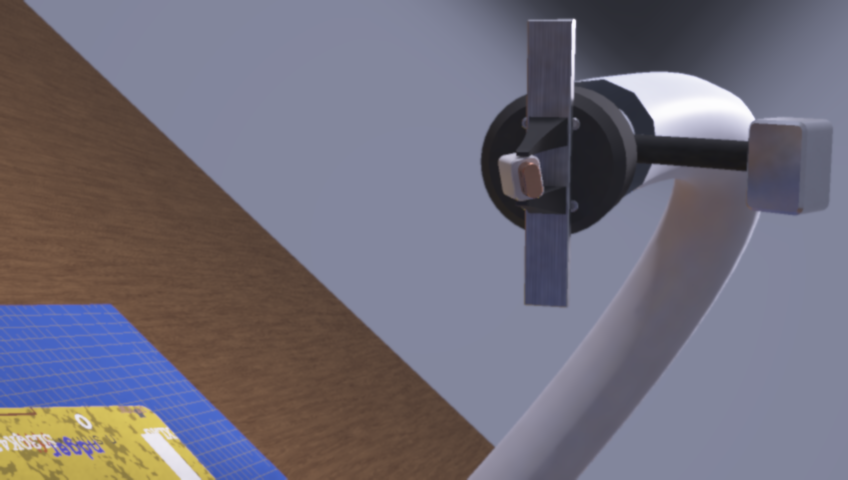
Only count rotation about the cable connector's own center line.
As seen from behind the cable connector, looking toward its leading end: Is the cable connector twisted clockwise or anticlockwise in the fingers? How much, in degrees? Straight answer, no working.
Clockwise, 11 deg
